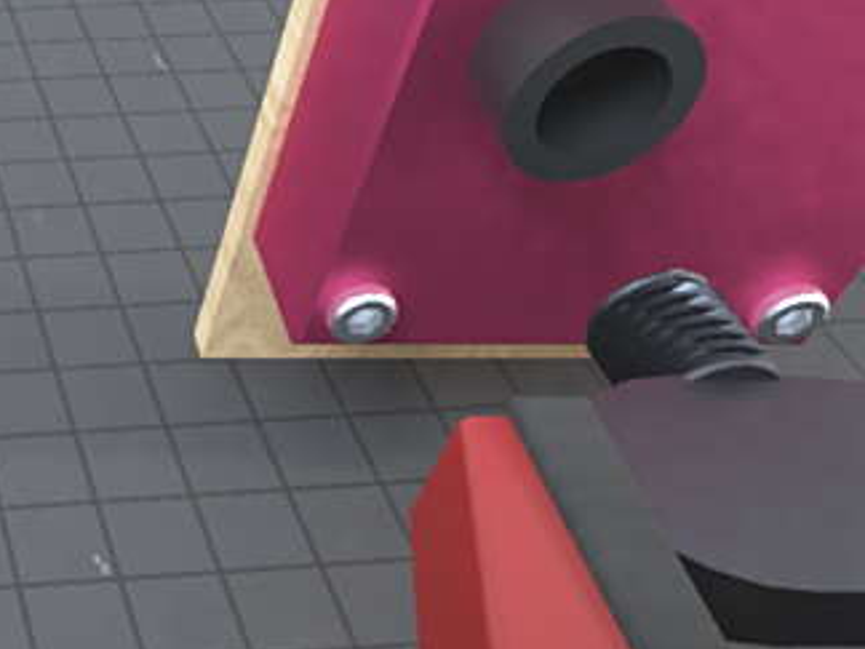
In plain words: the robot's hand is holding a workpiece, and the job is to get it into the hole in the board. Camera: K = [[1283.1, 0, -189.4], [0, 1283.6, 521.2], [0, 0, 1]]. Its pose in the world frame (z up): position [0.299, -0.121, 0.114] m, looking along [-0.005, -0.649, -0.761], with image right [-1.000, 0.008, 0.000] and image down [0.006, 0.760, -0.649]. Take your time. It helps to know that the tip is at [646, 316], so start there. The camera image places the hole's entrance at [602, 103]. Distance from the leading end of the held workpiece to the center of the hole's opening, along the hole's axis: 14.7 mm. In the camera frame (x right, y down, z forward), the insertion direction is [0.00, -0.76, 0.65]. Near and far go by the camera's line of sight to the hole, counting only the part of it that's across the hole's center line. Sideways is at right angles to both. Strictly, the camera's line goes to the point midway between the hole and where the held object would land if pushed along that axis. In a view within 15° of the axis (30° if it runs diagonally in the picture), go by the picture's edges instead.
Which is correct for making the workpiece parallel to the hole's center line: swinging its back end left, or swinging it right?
left
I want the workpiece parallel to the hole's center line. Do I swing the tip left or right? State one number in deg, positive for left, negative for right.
-2
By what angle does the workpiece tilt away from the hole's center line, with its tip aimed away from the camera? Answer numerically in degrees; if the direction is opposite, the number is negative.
2
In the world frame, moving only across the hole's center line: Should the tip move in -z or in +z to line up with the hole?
+z
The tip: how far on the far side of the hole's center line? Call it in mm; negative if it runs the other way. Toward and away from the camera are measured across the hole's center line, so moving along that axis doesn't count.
9.1
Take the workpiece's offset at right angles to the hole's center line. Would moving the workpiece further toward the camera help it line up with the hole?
Yes
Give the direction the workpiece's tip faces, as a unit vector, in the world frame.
[-0.01, -1.00, -0.05]
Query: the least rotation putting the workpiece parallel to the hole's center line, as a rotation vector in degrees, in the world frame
[-3, 0, 0]
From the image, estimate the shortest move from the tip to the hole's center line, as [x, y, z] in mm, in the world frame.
[2.6, 0.0, 10.5]
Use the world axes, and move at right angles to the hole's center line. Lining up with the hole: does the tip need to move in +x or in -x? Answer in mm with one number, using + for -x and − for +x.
-2.6
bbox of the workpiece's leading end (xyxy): [583, 268, 711, 360]
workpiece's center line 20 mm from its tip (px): [771, 488]
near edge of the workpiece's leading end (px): [623, 283]
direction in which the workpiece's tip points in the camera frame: [0.00, -0.73, 0.69]
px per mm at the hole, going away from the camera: 8.8
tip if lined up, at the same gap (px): [680, 210]
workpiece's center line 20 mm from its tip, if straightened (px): [763, 497]
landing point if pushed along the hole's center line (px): [577, 208]
